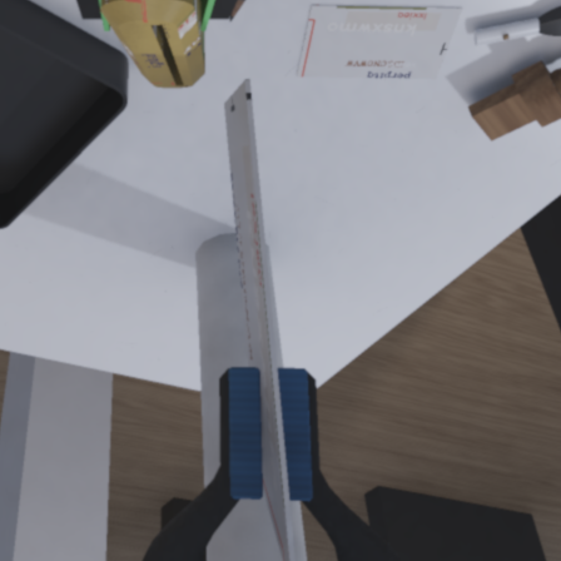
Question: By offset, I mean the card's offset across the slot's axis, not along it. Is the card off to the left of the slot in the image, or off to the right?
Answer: It's off to the right.
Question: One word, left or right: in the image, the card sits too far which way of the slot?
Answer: right
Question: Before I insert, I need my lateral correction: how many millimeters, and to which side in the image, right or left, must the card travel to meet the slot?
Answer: 11.6 mm, left
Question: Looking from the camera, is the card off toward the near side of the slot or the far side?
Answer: Far side
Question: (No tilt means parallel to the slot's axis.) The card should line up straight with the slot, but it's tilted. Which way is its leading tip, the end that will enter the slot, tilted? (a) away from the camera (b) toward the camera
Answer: b
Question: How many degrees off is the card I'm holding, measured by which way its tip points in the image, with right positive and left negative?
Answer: -5°
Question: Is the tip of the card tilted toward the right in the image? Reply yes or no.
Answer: no
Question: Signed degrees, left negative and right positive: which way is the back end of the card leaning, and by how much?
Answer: +5°
